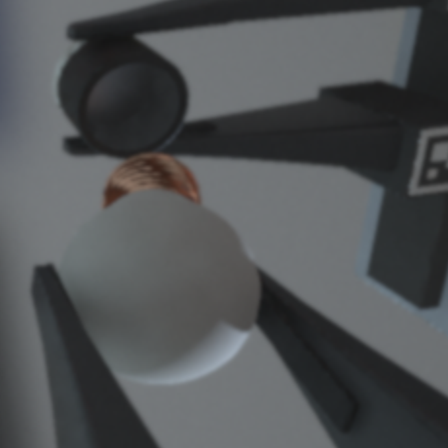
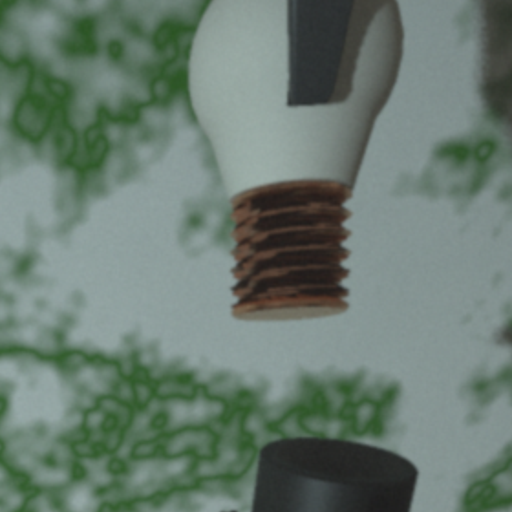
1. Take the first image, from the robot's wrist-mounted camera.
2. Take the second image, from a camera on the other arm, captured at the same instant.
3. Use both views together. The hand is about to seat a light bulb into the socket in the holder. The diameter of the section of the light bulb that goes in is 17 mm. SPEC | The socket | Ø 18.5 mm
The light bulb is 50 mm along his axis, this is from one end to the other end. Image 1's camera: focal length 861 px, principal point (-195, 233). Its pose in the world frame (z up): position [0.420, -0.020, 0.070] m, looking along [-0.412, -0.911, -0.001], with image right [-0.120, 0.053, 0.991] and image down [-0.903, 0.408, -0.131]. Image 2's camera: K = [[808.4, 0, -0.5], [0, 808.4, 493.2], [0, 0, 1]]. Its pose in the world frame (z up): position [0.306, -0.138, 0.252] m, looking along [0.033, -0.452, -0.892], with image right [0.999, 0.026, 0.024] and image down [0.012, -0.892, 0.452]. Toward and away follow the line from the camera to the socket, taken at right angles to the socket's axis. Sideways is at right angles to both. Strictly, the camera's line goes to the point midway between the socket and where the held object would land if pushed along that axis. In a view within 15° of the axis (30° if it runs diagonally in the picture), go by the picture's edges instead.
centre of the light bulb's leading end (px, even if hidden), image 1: (150, 192)
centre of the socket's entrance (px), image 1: (132, 107)
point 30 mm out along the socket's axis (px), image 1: (183, 157)
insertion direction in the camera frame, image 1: [0.05, -0.42, 0.91]
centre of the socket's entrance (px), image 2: (337, 457)
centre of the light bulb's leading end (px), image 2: (288, 314)
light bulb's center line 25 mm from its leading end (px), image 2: (290, 138)
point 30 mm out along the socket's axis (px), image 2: (373, 255)
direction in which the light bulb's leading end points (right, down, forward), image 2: [0.02, 1.00, 0.09]
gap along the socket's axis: 21.2 mm
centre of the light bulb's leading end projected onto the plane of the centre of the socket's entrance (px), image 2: (268, 452)
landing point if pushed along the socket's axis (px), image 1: (118, 154)
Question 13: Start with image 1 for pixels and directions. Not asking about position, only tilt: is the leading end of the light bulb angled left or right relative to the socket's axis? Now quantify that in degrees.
right, 15°
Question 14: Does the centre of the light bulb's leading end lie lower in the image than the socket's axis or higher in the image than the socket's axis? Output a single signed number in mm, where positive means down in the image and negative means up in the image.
+10.1
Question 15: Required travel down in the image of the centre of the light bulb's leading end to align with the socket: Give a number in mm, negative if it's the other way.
-10.1
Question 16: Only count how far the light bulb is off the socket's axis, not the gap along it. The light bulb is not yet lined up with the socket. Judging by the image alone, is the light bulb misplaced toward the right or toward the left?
Toward the left
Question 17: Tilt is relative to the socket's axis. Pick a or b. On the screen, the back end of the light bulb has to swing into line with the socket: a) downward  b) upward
b
